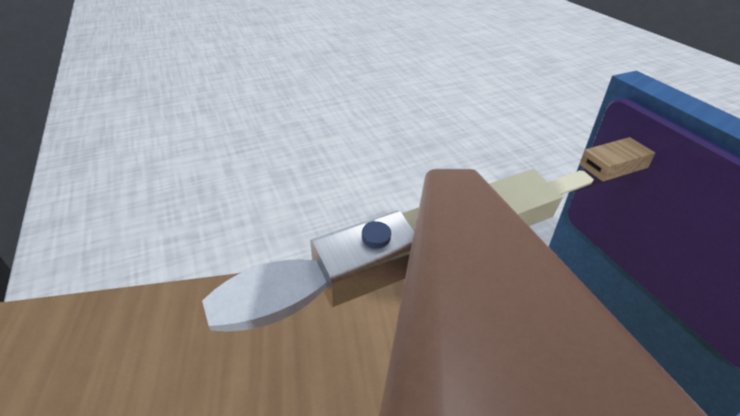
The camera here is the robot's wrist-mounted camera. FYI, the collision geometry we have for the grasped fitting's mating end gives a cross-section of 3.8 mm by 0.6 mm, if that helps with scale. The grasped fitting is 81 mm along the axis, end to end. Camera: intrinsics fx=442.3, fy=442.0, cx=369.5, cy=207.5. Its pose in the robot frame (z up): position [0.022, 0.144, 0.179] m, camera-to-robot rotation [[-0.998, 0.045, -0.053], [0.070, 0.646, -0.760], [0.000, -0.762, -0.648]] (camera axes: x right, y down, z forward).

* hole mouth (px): (593, 165)
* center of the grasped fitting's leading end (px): (588, 176)
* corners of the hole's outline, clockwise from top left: (587, 158), (601, 168), (600, 172), (585, 162)
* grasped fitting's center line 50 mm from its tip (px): (383, 250)
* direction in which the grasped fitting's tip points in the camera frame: [0.90, -0.29, 0.32]
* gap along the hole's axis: 4 mm
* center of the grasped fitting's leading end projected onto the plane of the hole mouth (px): (602, 171)
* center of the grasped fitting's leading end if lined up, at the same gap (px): (579, 169)
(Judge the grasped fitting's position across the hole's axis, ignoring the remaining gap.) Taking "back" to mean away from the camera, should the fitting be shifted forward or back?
back
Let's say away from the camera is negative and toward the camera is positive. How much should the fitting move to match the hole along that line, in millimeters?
-2 mm
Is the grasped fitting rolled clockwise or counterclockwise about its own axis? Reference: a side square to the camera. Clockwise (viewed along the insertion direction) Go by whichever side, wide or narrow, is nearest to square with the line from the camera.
counterclockwise
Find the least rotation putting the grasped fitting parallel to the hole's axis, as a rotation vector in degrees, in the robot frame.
[0, -1, -3]
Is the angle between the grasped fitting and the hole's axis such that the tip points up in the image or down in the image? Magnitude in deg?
up, 3°
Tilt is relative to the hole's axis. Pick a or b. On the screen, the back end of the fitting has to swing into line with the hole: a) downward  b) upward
b
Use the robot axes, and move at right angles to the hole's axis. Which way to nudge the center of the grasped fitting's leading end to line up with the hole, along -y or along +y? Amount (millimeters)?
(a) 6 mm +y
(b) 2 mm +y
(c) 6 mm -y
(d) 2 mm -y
d
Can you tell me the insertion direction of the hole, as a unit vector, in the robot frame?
[-0.95, -0.32, 0.00]
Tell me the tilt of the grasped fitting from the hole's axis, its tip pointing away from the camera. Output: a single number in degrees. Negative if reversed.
1
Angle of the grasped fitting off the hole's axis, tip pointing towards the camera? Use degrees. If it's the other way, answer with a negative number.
-1
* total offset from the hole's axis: 3 mm
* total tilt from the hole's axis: 3°
